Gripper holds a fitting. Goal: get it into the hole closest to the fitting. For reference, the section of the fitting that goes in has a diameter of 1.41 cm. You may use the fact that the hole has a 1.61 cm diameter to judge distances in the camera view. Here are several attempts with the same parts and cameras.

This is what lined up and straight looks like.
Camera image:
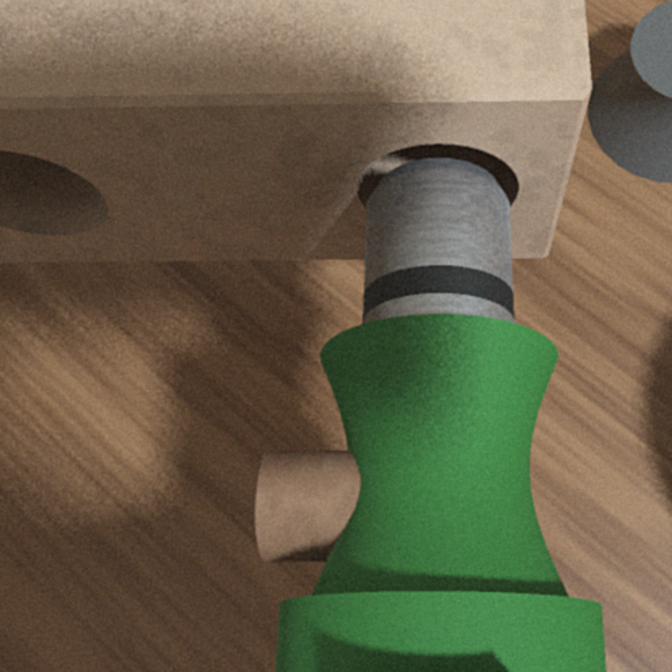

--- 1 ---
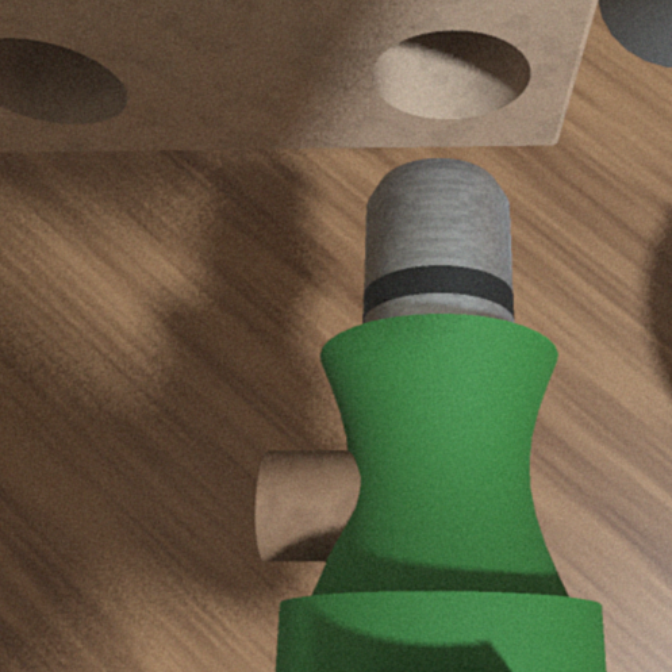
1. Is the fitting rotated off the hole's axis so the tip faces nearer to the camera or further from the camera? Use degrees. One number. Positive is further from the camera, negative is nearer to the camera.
7
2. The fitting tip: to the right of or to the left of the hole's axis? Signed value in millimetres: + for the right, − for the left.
-1.4
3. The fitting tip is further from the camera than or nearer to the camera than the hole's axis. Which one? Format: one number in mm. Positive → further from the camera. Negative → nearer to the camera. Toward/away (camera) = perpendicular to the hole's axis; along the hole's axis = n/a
1.0
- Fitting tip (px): (437,192)

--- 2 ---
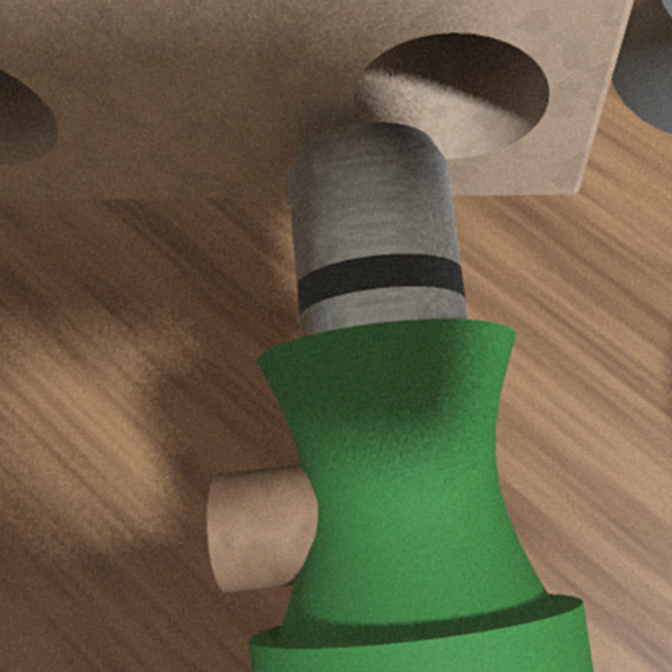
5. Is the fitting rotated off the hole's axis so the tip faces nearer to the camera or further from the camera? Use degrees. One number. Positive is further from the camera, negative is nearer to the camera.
-10
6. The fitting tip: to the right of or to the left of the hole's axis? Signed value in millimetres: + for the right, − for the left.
-7.2
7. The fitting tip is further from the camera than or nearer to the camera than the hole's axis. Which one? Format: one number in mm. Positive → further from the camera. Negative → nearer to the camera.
5.5
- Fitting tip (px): (365,154)

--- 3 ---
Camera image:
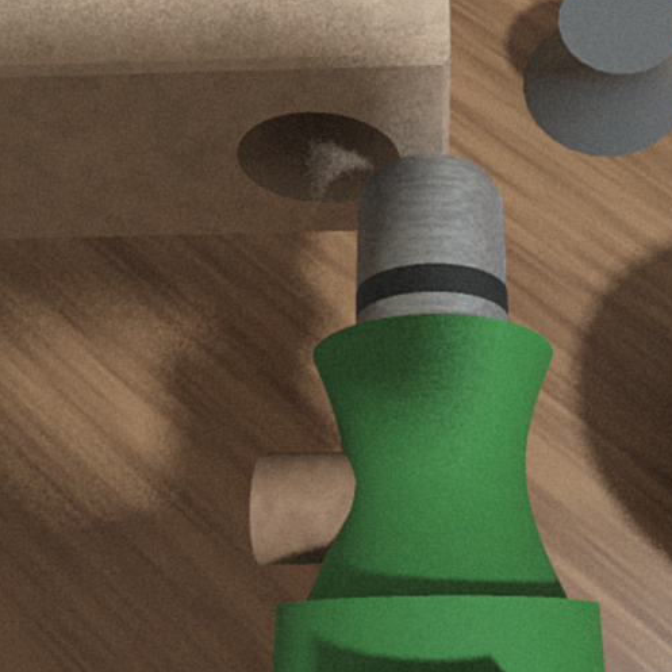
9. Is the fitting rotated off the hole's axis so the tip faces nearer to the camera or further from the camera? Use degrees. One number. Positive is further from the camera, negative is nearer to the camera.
0
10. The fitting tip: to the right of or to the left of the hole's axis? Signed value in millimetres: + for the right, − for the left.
10.9
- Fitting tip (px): (429,188)

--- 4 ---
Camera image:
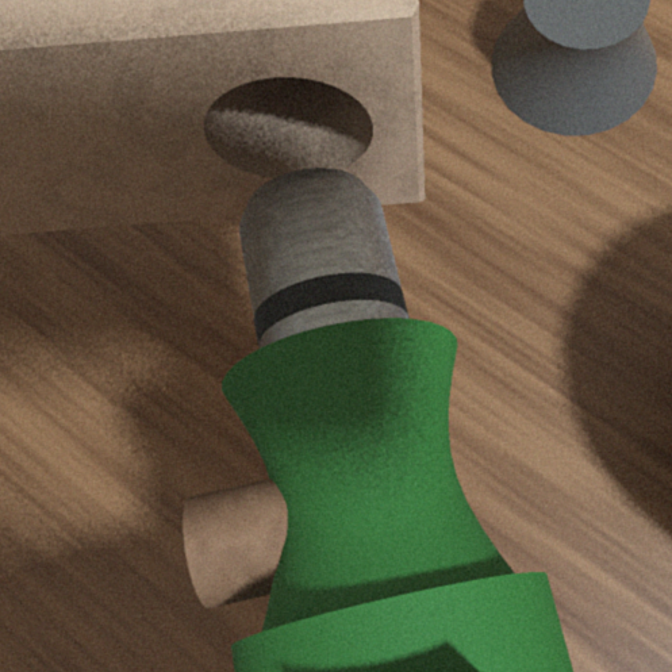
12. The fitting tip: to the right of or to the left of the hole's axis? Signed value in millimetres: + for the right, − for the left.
1.6
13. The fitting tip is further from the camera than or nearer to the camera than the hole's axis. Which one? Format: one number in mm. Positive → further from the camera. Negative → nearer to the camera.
4.2
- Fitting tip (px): (307,203)

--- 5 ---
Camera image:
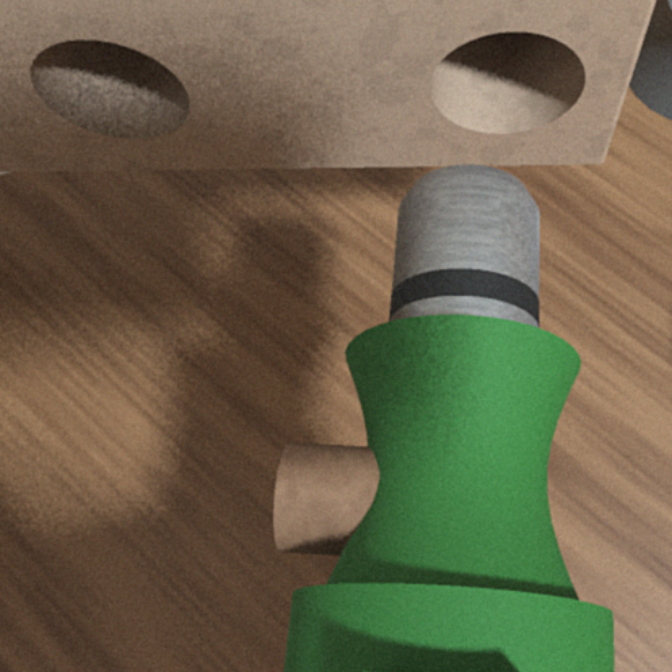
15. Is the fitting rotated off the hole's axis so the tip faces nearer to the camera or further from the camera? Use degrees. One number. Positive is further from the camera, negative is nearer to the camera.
2
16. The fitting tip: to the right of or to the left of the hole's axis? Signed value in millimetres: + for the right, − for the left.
-4.2
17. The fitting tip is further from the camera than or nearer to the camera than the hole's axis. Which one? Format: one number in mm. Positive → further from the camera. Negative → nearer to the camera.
1.1
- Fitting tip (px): (469,199)

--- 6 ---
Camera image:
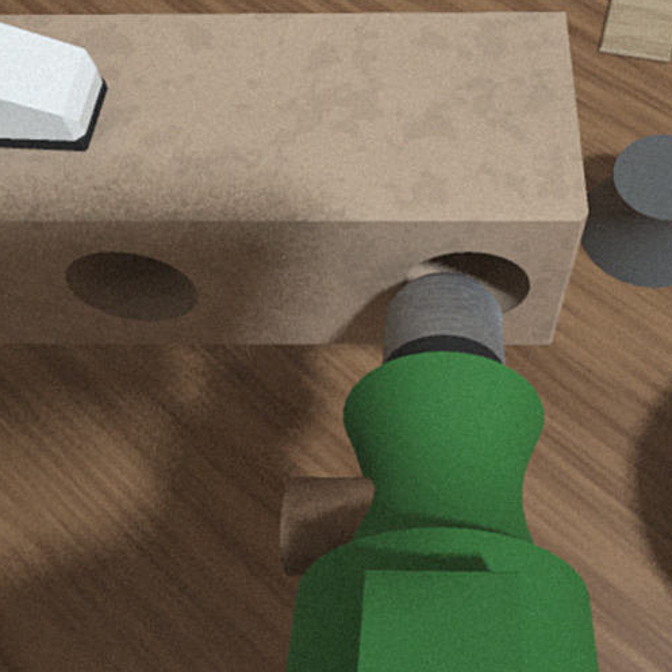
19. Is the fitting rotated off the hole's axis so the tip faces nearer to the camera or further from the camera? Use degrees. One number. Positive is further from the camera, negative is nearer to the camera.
16
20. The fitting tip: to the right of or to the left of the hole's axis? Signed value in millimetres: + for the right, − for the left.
-2.7
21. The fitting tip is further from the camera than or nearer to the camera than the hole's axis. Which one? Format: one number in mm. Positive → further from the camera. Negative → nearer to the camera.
-0.4
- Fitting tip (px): (443,309)

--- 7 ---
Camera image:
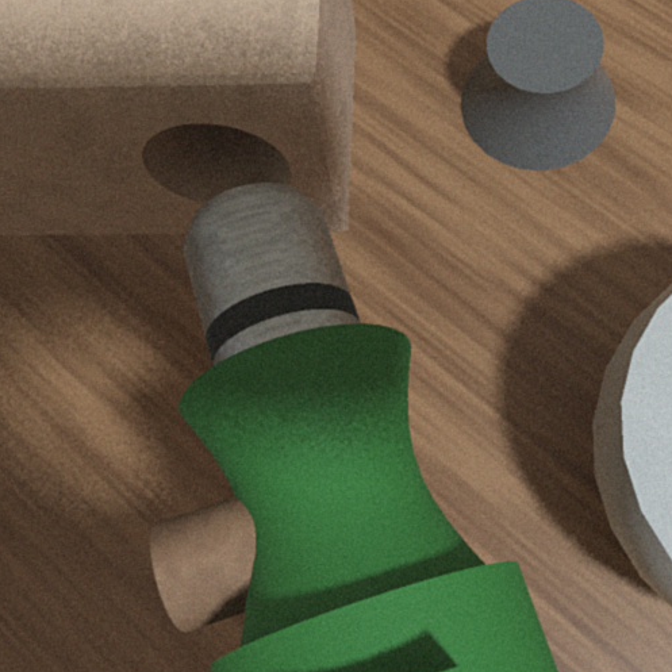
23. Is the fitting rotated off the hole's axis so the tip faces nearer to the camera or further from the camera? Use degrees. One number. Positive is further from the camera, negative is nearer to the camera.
5
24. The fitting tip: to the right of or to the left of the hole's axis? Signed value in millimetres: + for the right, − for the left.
3.8
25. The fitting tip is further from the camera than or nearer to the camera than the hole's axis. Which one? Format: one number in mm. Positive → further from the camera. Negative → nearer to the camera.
-7.5
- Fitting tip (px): (250,220)
